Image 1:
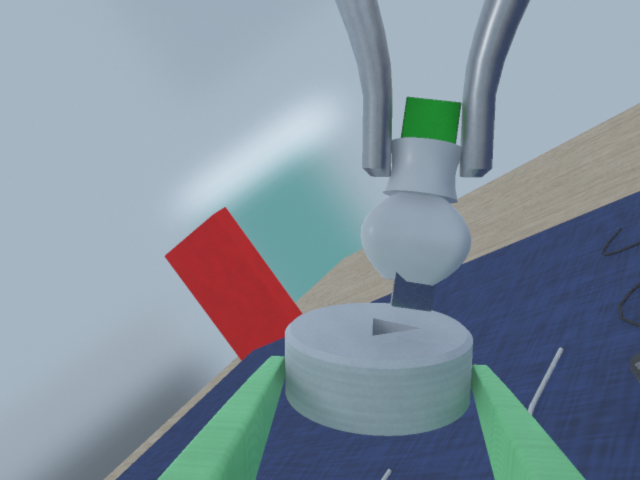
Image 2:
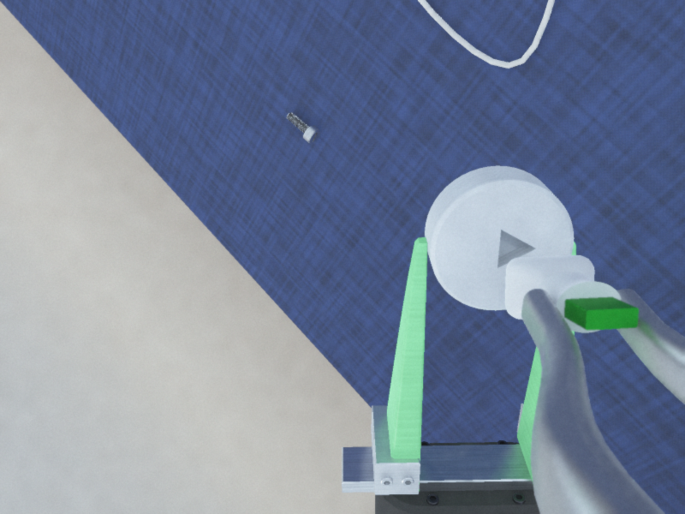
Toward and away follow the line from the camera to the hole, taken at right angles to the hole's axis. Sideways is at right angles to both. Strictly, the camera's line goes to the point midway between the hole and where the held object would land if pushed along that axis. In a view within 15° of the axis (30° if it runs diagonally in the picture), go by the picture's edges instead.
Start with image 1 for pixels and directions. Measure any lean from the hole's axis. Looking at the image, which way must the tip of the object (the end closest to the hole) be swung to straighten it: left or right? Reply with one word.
right
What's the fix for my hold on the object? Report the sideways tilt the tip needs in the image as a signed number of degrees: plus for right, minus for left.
7°
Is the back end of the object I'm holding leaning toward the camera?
No.
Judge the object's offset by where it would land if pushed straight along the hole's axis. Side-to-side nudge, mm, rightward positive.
-3.6 mm
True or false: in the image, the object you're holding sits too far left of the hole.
False
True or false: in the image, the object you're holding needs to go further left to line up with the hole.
True
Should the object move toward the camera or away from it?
away
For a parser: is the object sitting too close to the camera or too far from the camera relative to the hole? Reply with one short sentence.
It is too close to the camera.
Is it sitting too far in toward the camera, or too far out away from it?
Too far in toward the camera
